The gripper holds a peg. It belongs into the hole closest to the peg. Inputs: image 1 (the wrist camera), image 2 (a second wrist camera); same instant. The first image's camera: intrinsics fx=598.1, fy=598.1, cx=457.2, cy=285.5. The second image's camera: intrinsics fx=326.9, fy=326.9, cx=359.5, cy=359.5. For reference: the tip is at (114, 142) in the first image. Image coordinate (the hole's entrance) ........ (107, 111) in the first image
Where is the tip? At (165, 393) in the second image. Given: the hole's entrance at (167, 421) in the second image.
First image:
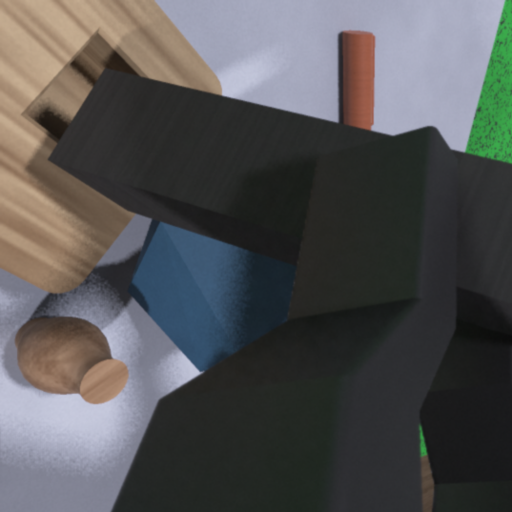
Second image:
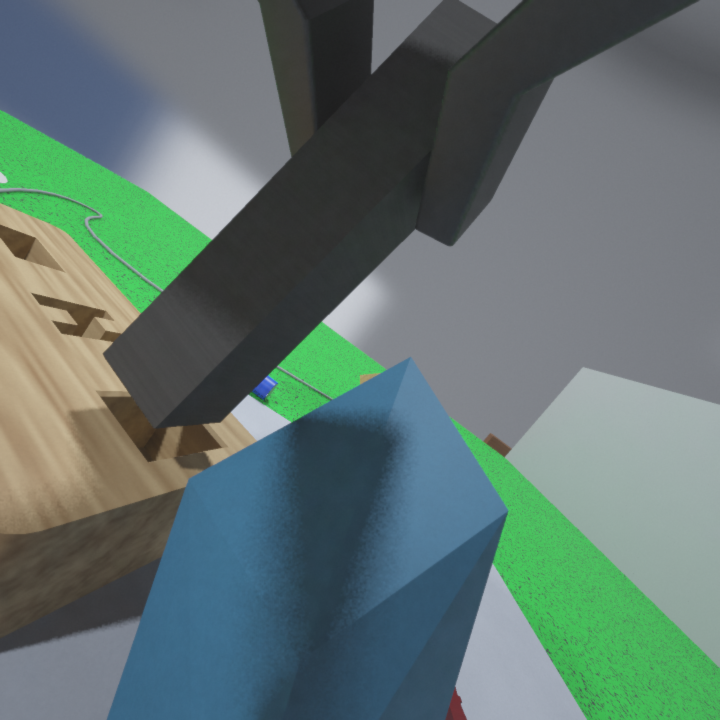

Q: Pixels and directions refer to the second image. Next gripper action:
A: Swing the peg's tail end 9 degrees left, pivoting on its tip. Twist it 5 degrees clockwise, as seen from its tail end. Move the peg 4 mm right and 5 mm farther from the camera. Then guide it straight in.
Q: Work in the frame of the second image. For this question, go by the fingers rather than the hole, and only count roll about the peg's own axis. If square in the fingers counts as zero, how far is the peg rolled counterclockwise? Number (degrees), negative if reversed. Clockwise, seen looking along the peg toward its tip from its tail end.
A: 1
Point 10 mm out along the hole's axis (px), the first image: (134, 120)
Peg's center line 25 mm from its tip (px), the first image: (204, 168)
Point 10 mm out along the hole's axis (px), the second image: (187, 392)
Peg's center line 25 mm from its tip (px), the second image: (235, 322)
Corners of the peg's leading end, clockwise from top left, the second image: (104, 358), (174, 368), (215, 422), (153, 428)
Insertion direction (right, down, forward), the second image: [-0.60, 0.79, 0.11]
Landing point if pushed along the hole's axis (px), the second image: (144, 423)
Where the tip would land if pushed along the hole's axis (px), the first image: (89, 133)
